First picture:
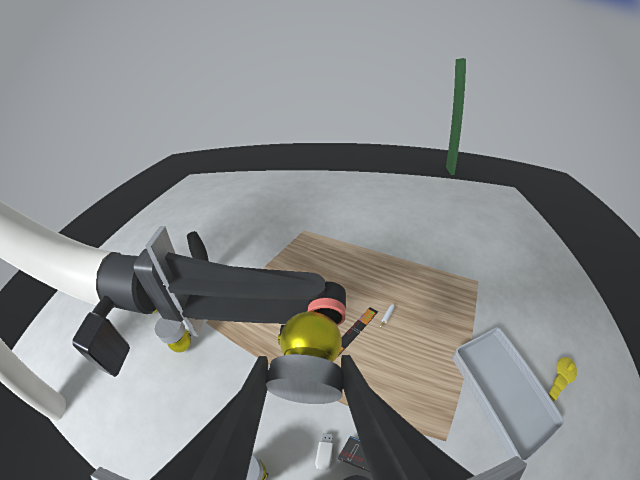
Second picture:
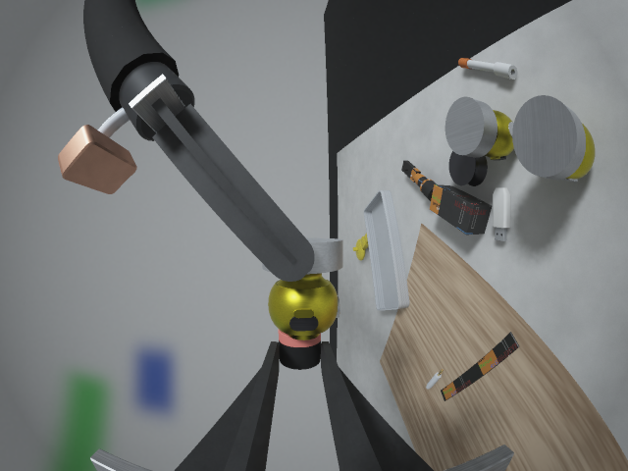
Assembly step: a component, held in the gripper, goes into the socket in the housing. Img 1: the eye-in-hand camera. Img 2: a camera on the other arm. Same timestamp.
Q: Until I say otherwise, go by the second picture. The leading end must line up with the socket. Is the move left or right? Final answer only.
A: left
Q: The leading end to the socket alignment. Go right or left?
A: left
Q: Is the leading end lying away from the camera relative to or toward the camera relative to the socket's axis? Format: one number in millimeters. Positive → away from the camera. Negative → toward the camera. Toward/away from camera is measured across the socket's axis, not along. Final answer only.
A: -9.1
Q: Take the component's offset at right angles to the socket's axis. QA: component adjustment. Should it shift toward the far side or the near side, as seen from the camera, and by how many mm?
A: Far side, 9.1 mm
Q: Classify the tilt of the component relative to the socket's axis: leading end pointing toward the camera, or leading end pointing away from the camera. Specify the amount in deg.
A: away, 1.1 degrees
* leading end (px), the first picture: (313, 318)
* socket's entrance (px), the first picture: (326, 317)
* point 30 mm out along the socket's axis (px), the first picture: (323, 353)
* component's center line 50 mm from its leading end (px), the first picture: (305, 380)
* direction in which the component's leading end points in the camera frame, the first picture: [0.10, -0.60, 0.80]
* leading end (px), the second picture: (303, 333)
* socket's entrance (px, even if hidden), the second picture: (299, 328)
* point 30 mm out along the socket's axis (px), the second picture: (299, 285)
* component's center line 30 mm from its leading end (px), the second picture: (302, 288)
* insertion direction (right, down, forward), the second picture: [-0.01, 1.00, 0.02]
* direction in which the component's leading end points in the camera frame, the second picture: [0.01, 1.00, 0.04]
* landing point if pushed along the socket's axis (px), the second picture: (303, 334)
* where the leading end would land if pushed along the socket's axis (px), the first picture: (313, 318)
